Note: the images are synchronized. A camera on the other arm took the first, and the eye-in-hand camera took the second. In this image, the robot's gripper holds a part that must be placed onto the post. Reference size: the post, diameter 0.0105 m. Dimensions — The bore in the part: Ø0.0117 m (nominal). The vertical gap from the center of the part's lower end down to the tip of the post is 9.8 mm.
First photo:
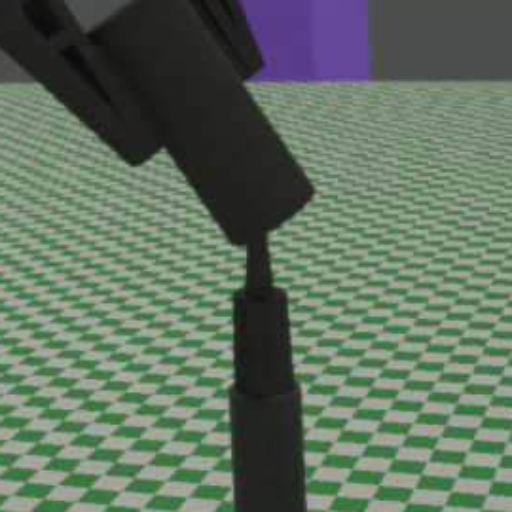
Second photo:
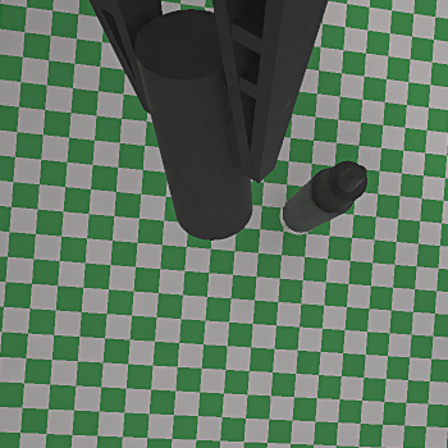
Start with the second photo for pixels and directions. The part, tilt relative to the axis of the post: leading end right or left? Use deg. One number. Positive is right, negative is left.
7
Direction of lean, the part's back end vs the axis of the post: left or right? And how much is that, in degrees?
7° left
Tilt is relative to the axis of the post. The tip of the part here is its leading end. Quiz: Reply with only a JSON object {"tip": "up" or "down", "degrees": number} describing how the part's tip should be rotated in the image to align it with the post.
{"tip": "up", "degrees": 30}
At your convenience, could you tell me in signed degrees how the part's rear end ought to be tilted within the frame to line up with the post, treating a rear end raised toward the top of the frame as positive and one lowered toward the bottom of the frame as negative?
-30°
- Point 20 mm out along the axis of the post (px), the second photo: [388, 152]
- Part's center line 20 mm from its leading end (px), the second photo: [202, 135]
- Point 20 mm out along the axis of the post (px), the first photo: [251, 114]
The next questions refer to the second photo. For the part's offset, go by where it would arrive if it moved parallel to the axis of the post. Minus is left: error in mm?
-31.8 mm
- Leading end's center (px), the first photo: [274, 217]
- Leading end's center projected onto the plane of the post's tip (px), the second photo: [213, 215]
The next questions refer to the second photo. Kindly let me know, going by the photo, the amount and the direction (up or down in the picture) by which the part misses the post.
Down, 9.9 mm
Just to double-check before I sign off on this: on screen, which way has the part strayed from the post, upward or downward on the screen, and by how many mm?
Downward, 9.9 mm
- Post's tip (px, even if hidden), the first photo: [256, 230]
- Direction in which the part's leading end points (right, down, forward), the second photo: [0.00, 0.50, 0.87]
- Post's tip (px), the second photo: [360, 172]
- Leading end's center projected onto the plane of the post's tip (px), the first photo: [277, 282]
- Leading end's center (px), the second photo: [214, 209]
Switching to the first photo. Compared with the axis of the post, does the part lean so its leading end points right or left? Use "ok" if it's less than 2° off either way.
Right
